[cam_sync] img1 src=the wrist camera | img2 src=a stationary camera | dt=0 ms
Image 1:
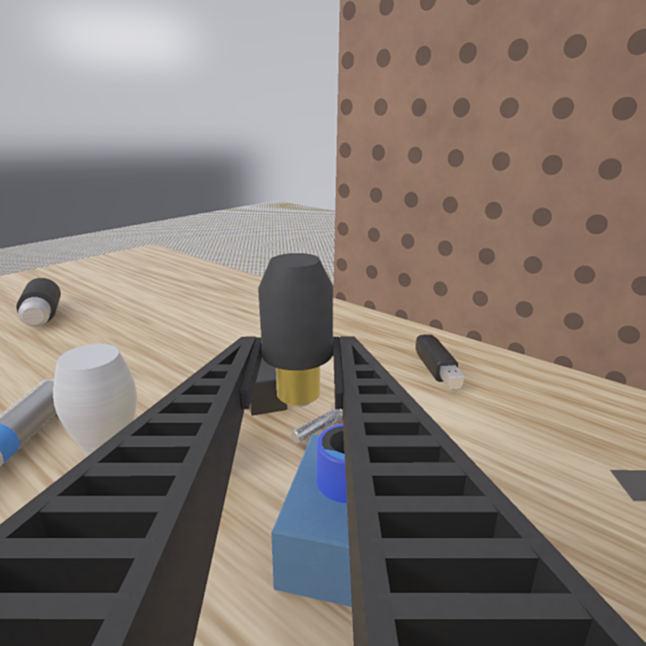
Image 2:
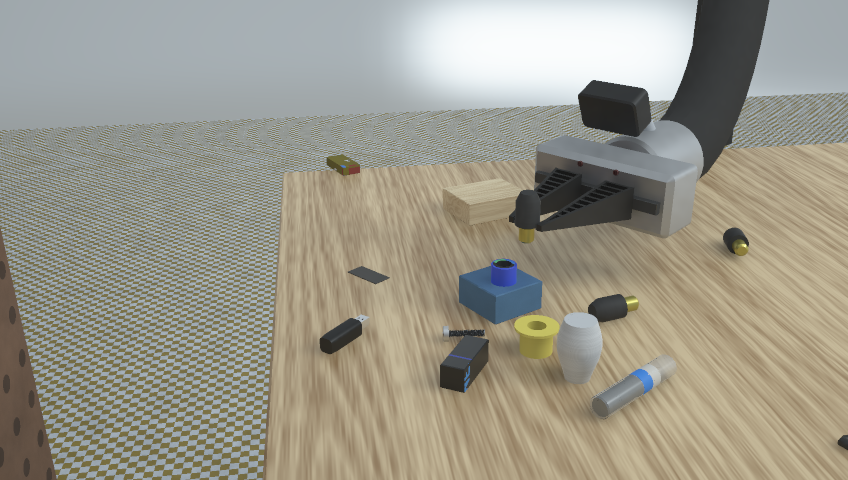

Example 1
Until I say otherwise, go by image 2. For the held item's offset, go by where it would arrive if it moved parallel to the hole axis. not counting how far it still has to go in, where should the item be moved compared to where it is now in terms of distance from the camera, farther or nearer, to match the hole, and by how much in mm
farther, 2.8 mm
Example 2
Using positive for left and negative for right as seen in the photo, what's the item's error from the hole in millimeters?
-16.5 mm
